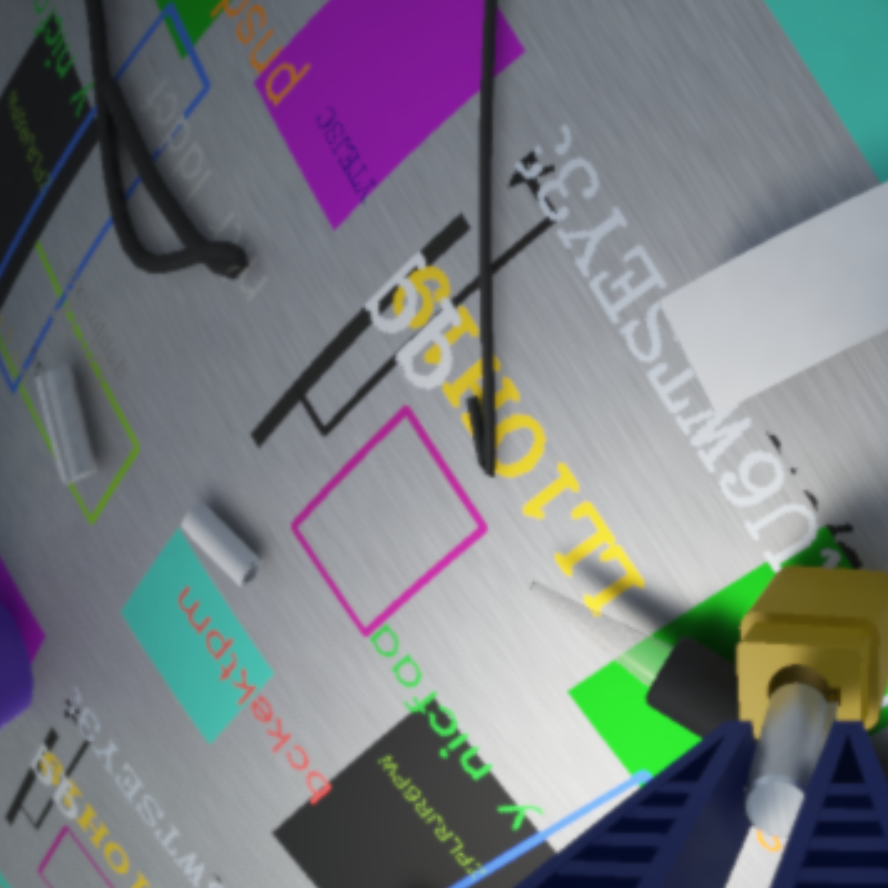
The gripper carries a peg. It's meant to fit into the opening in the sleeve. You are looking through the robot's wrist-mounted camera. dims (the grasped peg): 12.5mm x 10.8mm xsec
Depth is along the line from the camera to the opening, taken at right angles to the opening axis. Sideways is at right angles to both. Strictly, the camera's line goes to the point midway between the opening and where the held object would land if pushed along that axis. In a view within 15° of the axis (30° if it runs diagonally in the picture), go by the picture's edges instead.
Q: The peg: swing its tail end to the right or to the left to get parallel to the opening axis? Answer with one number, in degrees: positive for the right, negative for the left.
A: -6
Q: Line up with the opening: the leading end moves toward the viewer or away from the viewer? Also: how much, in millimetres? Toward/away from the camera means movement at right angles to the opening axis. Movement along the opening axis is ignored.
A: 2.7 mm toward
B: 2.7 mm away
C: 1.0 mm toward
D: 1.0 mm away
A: C
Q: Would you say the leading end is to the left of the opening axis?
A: No
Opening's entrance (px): [799, 694]
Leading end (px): [798, 709]
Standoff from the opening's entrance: 3.4 mm
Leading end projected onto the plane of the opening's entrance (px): [802, 701]
